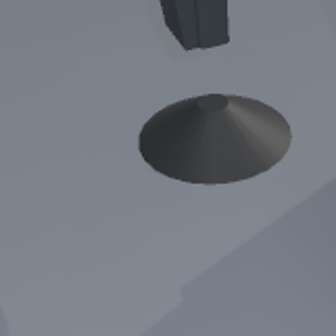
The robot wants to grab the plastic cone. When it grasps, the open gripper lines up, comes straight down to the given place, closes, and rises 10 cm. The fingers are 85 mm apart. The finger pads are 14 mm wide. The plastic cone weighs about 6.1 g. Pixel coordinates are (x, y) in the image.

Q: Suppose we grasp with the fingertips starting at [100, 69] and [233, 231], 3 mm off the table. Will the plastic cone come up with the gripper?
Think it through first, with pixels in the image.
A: Way in: clear.
The fingers overlap it by 5 mm from their tips.
They meet a corner or a slope.
That's too steep for friction to hold.
Answer: No.
